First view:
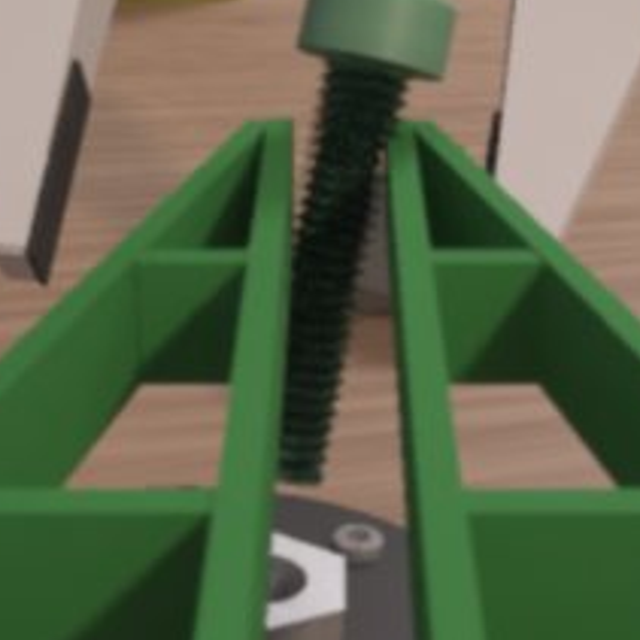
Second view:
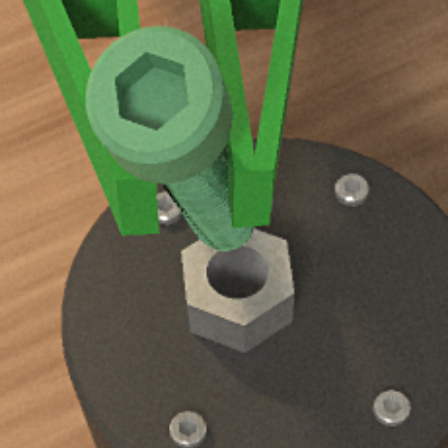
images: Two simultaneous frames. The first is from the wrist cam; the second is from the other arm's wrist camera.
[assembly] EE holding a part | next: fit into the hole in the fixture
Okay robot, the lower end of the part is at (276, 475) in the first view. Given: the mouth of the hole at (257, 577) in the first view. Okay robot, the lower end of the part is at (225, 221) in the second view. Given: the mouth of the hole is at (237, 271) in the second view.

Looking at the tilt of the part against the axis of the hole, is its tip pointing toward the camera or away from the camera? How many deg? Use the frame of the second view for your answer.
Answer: 18 deg away
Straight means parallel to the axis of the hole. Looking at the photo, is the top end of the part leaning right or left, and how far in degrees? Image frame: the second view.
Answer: Left, 8°
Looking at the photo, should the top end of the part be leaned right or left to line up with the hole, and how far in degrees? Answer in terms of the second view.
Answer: Right, 8°
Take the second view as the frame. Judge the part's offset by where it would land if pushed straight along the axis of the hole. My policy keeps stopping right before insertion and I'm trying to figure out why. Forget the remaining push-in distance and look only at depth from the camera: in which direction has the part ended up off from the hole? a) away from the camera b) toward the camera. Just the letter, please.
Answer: a
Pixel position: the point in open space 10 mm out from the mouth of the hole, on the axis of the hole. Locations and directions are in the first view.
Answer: (262, 469)
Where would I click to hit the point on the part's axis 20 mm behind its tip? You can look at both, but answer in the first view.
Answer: (330, 234)
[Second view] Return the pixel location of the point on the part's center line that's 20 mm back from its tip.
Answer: (195, 169)
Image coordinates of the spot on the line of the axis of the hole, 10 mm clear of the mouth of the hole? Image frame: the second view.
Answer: (235, 228)
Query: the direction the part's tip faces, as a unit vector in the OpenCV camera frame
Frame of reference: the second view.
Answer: [0.13, 0.06, 0.99]
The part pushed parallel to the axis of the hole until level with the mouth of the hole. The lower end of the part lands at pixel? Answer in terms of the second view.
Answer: (227, 265)
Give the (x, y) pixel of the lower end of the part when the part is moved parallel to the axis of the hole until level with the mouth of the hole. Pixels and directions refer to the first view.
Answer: (271, 585)
